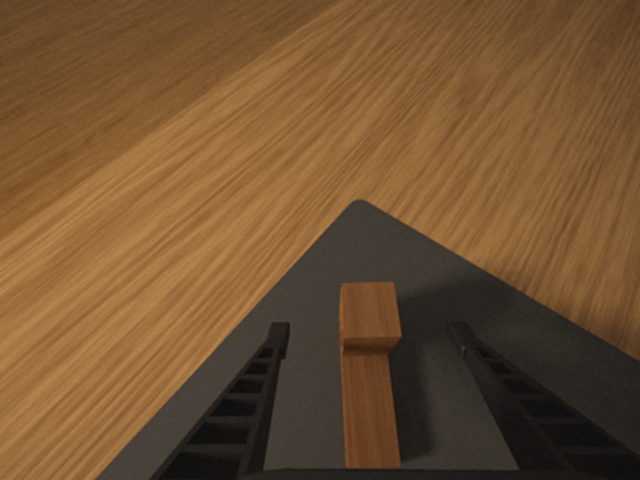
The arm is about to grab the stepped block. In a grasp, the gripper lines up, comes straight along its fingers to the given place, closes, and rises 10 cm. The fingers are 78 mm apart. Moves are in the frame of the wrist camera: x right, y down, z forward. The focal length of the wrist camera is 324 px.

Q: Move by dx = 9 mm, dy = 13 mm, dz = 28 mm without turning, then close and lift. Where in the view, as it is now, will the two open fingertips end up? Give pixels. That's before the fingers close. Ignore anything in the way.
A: (310, 337) and (443, 336)

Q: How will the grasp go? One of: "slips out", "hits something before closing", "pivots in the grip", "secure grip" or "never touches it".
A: secure grip
